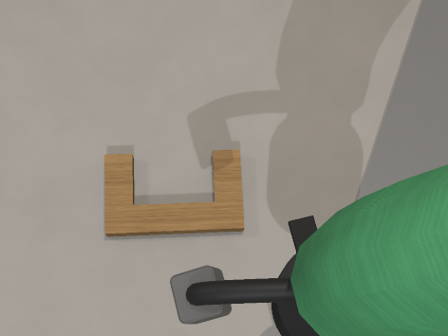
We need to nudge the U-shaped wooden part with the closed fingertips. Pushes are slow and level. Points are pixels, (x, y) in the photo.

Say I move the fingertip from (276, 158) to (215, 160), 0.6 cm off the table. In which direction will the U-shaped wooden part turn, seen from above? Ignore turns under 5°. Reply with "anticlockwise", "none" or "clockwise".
anticlockwise
